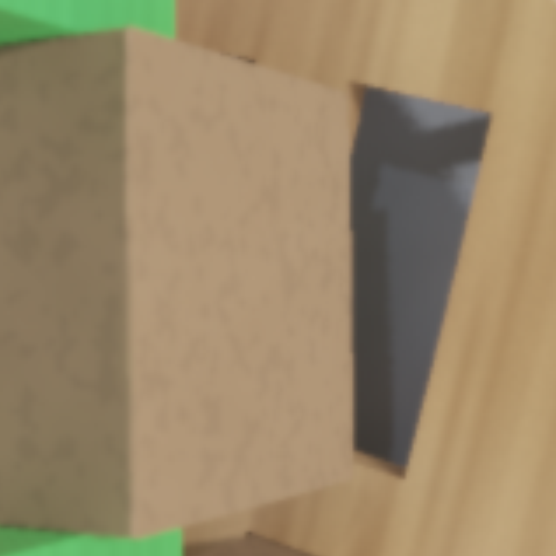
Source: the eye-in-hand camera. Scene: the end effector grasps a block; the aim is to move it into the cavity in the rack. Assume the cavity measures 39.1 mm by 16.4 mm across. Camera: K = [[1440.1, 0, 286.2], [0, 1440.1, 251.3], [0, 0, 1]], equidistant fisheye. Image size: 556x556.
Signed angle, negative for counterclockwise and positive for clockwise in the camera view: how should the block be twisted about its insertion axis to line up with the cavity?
15.9°
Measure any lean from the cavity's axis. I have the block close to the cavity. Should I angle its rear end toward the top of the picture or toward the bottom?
Bottom
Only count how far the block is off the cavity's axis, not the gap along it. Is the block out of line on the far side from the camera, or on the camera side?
On the far side from the camera, 7 mm.
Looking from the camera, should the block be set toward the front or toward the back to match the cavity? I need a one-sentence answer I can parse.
It should be set toward the front.
